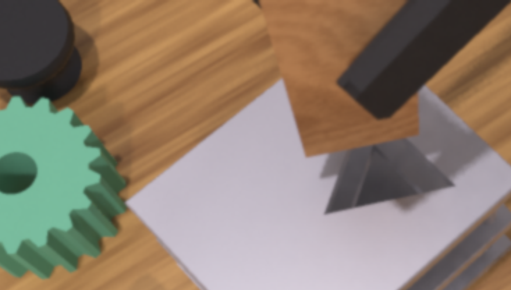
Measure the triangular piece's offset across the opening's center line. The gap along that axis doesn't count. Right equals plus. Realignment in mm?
4 mm
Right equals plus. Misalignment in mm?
-4 mm
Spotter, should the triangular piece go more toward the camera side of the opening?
Yes
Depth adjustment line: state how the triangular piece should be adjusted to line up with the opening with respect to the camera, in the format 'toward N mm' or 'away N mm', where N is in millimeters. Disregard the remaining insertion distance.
toward 7 mm
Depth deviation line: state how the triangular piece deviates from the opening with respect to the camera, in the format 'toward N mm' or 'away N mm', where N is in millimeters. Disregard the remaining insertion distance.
away 7 mm
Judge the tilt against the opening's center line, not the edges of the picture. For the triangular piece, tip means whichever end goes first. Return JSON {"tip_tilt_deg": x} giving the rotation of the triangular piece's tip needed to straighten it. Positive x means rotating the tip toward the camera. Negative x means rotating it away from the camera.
{"tip_tilt_deg": 2}
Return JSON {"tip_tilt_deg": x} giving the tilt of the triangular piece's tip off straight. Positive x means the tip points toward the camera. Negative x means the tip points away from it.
{"tip_tilt_deg": -2}
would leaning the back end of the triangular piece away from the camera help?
yes
